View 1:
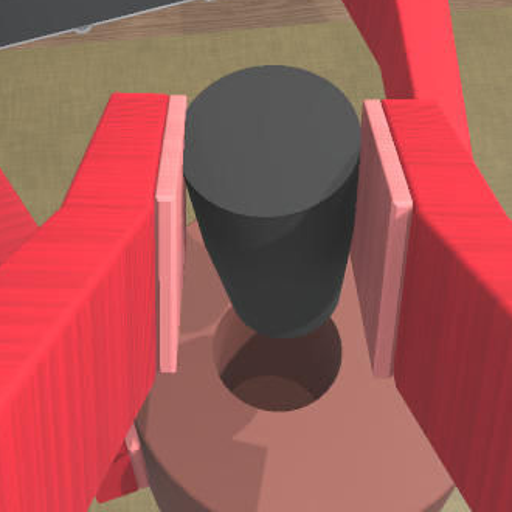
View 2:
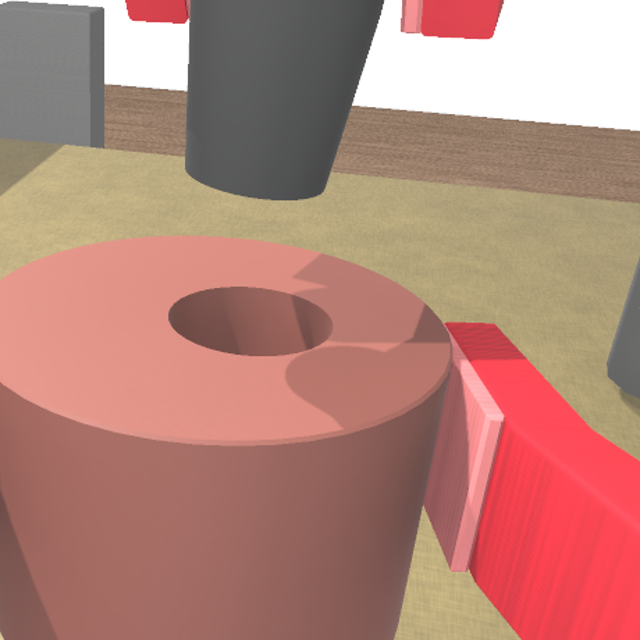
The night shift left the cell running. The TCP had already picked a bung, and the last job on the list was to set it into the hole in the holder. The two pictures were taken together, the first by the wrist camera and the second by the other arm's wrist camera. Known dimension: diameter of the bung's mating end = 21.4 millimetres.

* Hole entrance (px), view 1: (277, 348)
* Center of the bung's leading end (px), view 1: (284, 286)
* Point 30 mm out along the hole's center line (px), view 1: (284, 266)
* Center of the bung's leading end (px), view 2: (254, 175)
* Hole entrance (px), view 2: (250, 318)
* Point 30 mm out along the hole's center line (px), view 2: (269, 91)
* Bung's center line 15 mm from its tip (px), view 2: (276, 50)
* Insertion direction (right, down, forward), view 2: [-0.03, 0.89, 0.46]
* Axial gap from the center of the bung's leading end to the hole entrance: 20.1 mm
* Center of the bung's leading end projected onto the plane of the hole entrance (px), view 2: (243, 323)
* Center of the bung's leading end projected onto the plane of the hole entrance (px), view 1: (279, 338)

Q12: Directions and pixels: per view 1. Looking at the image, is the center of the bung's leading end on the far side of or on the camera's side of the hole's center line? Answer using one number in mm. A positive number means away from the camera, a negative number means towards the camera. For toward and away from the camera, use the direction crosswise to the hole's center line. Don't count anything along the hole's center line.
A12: 1.8

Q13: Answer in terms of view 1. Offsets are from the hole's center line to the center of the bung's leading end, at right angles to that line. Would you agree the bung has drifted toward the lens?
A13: No

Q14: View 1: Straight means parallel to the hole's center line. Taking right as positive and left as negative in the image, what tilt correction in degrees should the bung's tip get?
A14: -5.2°

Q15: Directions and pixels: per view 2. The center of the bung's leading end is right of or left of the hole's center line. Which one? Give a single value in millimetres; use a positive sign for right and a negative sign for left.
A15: -0.9

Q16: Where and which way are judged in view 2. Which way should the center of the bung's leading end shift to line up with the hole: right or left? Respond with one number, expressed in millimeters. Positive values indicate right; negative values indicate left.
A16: 0.9

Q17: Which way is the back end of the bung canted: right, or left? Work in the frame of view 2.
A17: It's canted right.

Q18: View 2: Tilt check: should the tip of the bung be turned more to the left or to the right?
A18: right
